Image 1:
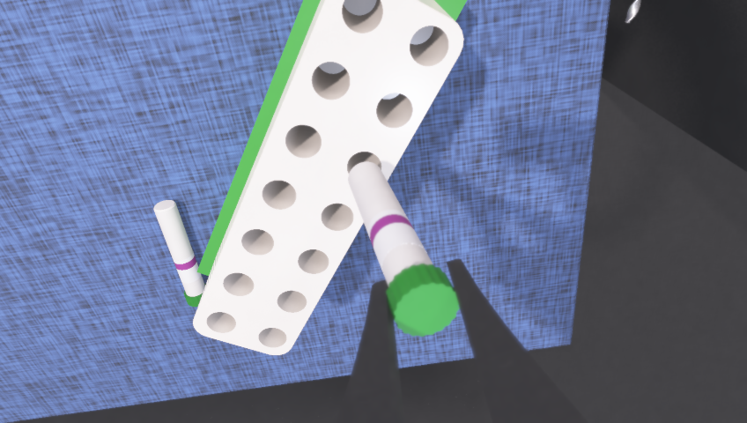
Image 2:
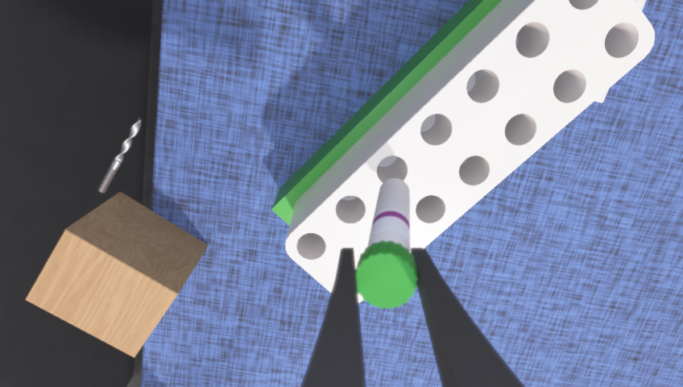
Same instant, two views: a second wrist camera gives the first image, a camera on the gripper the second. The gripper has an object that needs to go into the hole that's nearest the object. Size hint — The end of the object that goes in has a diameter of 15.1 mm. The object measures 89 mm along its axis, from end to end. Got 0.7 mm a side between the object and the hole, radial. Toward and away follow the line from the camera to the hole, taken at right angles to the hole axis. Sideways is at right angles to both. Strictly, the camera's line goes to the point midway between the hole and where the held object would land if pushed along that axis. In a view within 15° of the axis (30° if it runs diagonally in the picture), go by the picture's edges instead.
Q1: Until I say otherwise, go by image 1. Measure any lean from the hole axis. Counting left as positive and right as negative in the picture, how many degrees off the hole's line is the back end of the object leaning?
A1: -9°
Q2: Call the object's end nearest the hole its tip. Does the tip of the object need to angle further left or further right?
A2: Further right
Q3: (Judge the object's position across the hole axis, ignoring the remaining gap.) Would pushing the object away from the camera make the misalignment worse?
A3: No
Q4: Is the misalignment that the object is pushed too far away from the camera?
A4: No
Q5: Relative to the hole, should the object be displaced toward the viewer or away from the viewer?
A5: Away from the viewer
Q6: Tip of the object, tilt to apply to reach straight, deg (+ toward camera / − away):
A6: 2°
